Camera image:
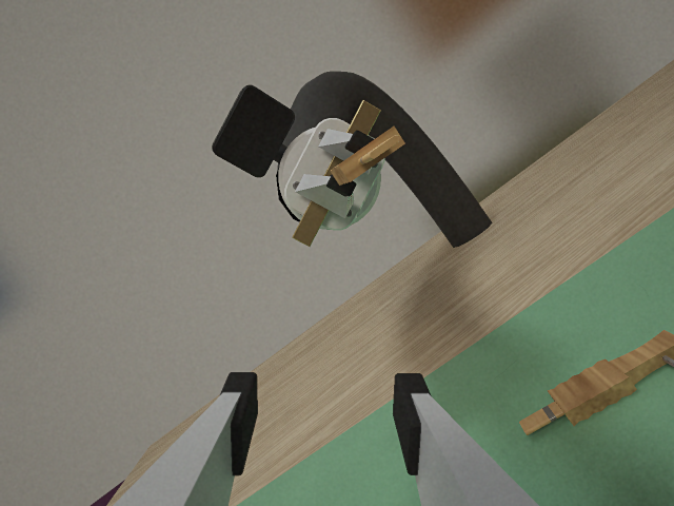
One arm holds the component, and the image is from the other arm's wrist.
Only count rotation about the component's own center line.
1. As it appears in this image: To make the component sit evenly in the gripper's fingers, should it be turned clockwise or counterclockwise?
Counterclockwise
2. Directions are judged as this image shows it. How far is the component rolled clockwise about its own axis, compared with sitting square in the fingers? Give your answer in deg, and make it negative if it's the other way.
+27
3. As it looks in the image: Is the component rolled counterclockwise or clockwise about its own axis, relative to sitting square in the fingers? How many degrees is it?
Clockwise, 27°
